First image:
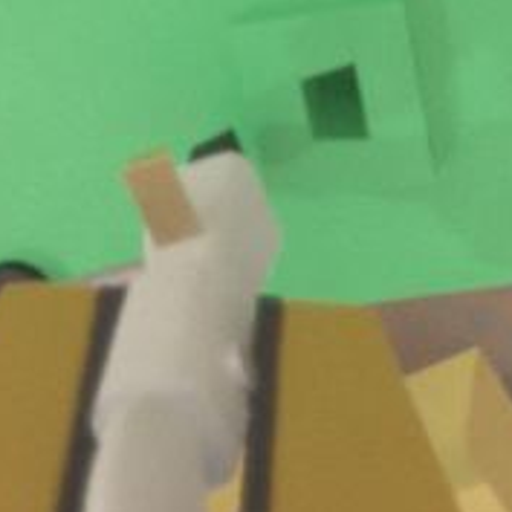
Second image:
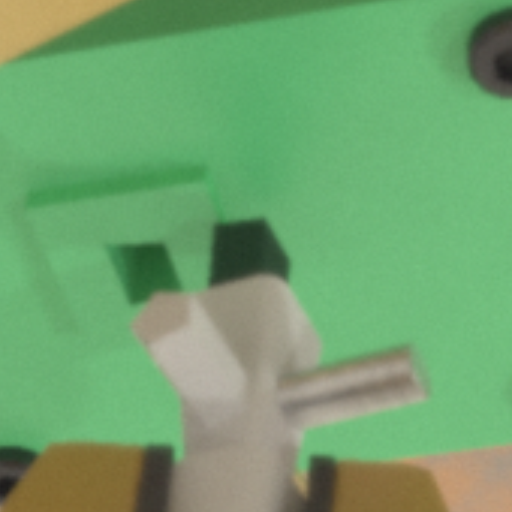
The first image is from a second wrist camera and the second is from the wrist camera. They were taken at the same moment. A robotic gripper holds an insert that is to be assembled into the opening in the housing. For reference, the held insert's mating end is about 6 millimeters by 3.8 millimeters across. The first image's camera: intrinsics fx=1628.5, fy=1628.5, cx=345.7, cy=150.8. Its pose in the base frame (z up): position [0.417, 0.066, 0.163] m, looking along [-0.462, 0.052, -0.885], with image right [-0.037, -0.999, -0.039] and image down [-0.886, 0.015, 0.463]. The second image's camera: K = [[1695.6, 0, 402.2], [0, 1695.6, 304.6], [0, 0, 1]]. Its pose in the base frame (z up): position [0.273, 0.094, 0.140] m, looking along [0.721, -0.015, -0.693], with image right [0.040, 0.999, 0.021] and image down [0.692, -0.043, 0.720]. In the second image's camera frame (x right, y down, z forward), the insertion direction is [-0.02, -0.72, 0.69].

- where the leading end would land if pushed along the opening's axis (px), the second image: (255, 226)
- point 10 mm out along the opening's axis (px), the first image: (328, 166)
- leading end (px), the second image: (254, 243)
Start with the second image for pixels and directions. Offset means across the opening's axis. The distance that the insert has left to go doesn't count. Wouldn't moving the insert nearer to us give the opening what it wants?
No
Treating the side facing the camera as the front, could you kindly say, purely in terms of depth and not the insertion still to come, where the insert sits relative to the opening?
In front of it
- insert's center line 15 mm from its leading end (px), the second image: (243, 403)
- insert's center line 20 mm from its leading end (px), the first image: (196, 299)
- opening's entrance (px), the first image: (334, 106)
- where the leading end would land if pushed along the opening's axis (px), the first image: (227, 154)
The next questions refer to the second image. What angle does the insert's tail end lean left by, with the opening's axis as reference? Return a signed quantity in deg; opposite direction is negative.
0.4
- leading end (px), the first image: (224, 164)
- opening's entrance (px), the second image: (145, 271)
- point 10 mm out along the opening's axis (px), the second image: (133, 371)
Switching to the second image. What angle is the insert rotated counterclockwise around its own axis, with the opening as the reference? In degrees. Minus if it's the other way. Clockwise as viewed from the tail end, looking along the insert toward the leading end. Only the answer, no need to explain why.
9.6
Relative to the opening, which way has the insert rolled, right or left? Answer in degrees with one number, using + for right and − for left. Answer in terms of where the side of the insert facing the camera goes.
-9.6
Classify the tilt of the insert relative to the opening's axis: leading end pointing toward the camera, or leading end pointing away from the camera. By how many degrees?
1.2° toward
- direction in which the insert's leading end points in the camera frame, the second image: [-0.01, -0.73, 0.68]
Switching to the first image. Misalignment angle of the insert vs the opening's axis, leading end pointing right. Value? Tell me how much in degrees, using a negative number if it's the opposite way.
-0.4
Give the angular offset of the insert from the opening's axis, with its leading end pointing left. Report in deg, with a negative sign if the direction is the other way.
0.4
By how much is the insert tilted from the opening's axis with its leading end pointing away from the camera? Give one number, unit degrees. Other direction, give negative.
1.2
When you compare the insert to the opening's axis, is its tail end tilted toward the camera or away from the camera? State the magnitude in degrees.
1.2° toward
